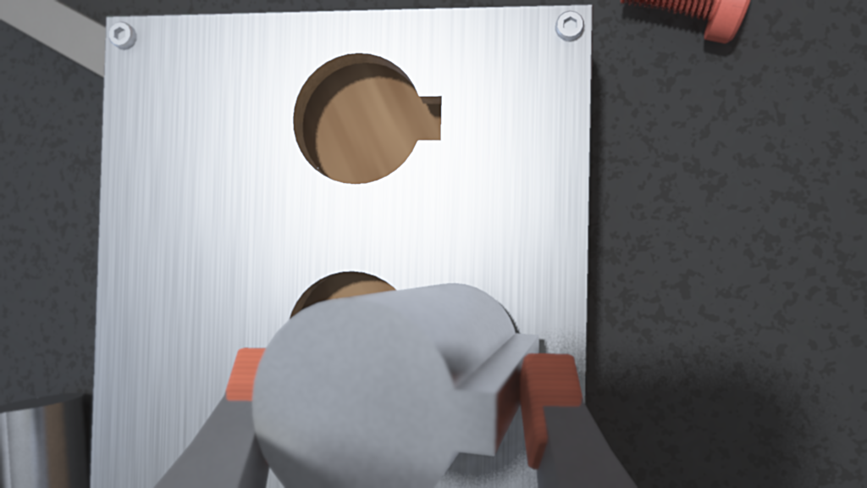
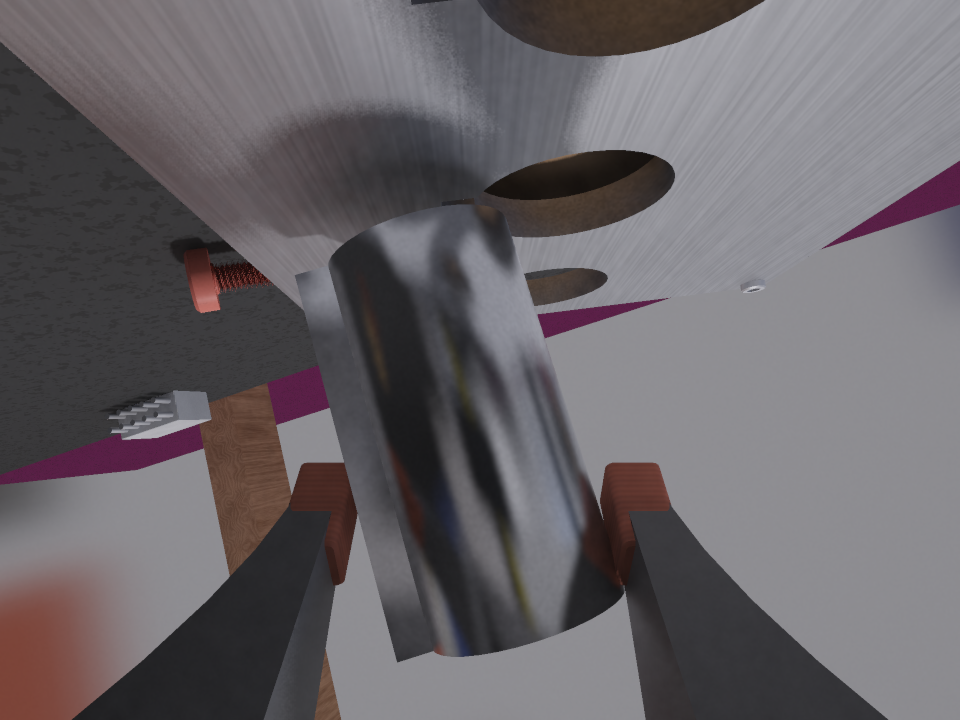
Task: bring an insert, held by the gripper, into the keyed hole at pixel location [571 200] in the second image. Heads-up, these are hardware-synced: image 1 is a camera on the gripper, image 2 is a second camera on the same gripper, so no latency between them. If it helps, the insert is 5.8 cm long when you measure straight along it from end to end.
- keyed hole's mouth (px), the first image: (351, 337)
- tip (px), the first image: (453, 346)
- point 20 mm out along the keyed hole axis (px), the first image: (326, 351)
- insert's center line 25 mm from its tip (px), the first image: (422, 365)
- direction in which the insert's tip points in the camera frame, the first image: [0.27, 0.03, 0.96]
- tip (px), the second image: (418, 248)
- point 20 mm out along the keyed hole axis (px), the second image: (590, 320)
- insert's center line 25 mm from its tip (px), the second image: (463, 398)
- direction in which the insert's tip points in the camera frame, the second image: [-0.29, -0.95, 0.15]
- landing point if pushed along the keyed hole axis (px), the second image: (415, 218)
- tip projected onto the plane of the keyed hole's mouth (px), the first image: (455, 343)

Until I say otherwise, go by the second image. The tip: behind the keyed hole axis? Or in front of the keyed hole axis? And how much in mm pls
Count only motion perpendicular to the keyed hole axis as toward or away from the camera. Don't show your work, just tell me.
2 mm in front

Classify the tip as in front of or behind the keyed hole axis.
in front

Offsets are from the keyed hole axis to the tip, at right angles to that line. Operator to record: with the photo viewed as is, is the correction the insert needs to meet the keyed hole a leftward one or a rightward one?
Rightward

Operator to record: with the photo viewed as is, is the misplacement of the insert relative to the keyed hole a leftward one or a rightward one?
Leftward

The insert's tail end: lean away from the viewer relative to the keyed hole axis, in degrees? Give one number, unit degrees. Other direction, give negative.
+1

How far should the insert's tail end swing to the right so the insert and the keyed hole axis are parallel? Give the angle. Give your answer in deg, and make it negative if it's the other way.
-9

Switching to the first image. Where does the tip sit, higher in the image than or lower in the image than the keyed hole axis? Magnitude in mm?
1 mm lower

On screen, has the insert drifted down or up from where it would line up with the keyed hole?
Down
